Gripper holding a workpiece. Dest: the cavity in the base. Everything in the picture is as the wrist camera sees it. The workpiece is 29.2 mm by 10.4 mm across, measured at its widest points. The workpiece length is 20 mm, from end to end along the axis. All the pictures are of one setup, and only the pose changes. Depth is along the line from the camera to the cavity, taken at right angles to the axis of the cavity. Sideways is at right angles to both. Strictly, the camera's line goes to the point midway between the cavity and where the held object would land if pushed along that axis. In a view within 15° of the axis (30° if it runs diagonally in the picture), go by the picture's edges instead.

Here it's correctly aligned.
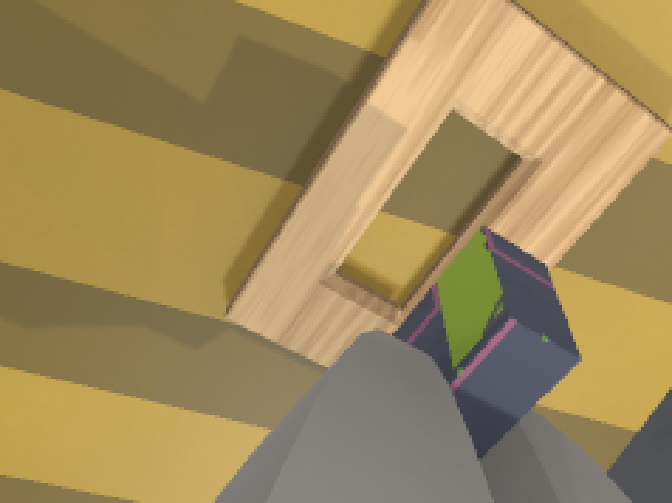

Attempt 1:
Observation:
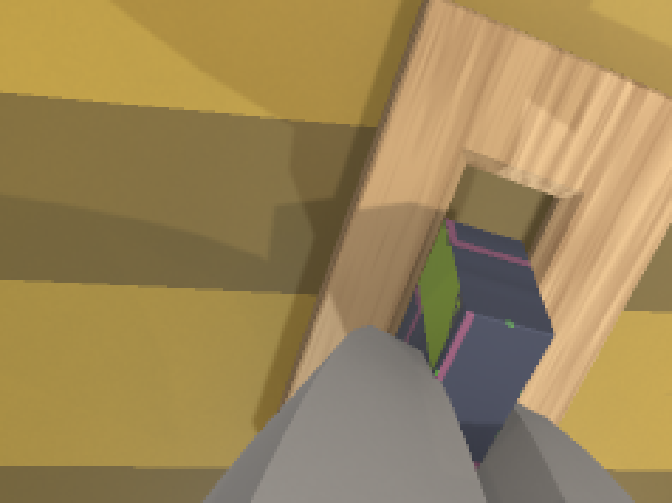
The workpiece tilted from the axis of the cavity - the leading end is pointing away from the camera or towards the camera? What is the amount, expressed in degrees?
5 degrees towards
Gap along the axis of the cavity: 3 mm

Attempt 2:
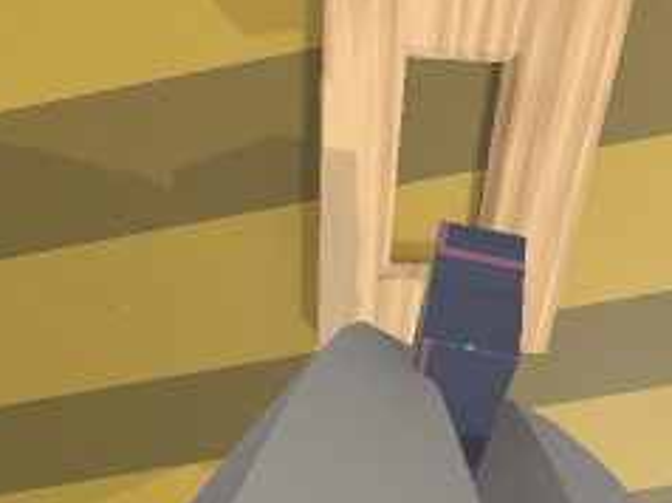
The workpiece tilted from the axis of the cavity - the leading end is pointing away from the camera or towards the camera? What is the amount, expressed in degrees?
6 degrees towards
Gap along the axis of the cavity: 29 mm

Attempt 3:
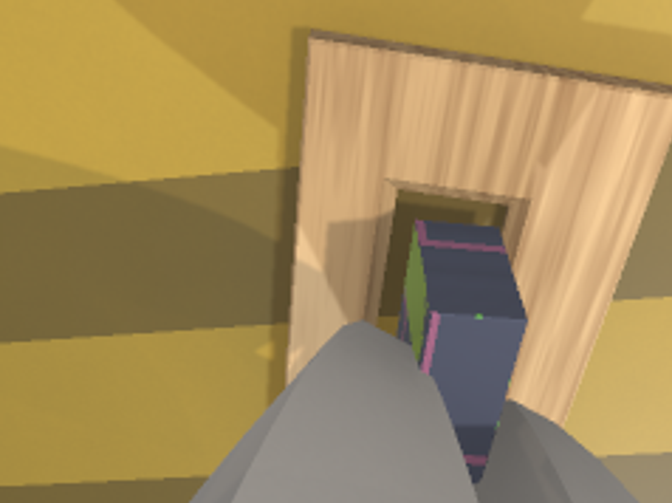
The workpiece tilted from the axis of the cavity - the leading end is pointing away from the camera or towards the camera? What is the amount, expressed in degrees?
1 degree towards
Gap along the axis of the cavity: 1 mm

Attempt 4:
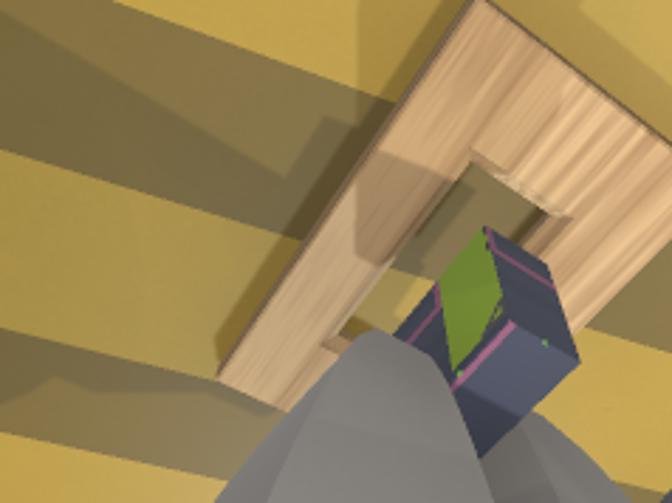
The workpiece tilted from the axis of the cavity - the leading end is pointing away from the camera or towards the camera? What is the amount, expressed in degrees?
0 degrees
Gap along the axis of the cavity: 10 mm

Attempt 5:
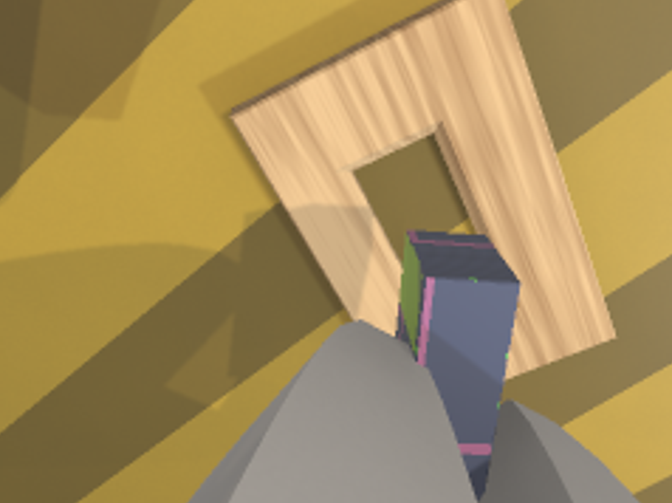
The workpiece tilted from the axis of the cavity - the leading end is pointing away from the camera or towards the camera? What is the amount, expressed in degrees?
14 degrees away
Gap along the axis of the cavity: 30 mm
